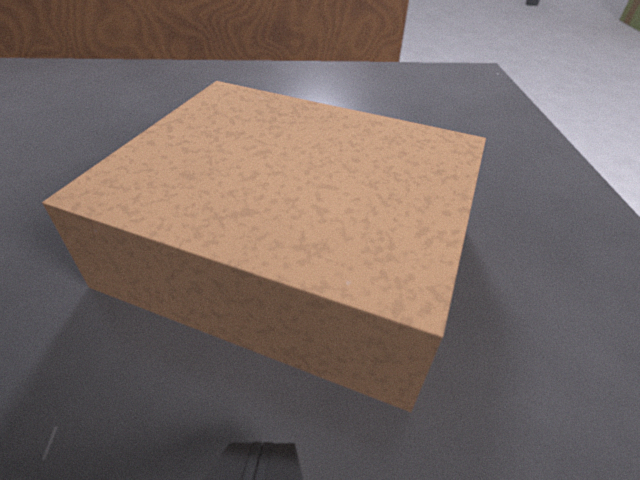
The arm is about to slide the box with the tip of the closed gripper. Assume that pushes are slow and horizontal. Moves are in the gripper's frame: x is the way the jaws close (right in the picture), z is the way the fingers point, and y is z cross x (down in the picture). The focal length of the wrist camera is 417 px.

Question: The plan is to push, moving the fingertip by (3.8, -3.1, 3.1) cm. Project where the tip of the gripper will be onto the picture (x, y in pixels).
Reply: (399, 301)

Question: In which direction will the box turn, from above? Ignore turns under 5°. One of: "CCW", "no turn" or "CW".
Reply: CCW

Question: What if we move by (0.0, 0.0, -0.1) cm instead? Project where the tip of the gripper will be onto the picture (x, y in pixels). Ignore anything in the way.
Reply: (262, 452)
